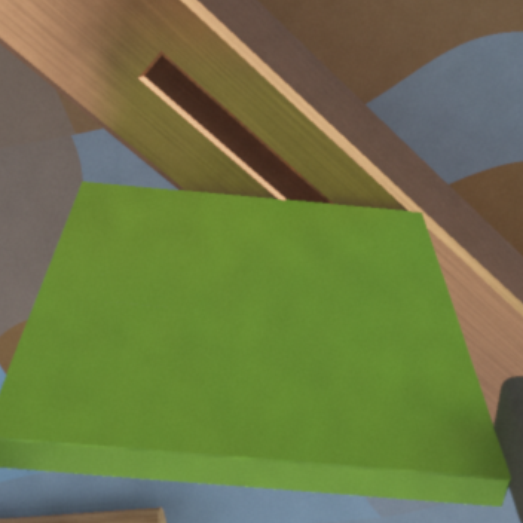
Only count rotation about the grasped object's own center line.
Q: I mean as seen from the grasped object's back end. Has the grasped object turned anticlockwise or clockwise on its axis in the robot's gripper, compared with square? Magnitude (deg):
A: clockwise, 5.8°

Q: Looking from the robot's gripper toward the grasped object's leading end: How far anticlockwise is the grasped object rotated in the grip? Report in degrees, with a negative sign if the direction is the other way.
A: -5.8

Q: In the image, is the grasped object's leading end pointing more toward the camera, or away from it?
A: away

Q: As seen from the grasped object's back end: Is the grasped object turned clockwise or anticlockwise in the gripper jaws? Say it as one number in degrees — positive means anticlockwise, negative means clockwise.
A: -5.8

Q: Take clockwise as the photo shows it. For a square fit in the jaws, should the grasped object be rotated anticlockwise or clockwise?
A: anticlockwise
